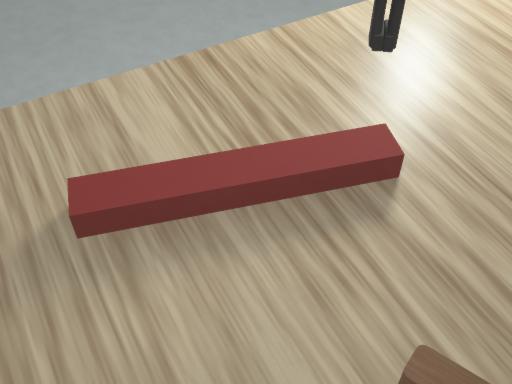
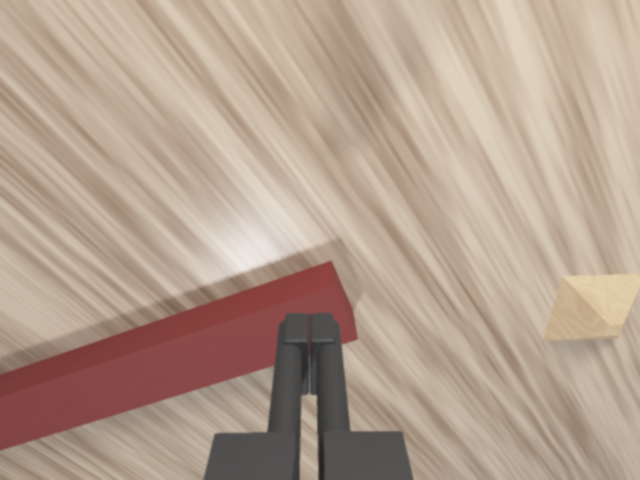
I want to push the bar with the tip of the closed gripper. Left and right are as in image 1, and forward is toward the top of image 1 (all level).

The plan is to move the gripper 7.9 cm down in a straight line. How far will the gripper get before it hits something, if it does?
All the way
